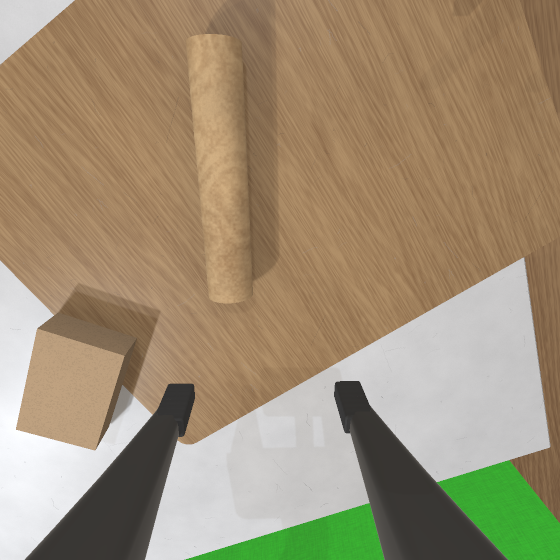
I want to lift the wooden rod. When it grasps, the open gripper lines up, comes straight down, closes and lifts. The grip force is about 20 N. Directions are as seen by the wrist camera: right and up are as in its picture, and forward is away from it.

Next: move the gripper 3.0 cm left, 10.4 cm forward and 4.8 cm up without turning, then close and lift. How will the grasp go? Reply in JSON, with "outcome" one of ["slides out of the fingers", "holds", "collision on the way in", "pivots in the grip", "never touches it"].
{"outcome": "never touches it"}
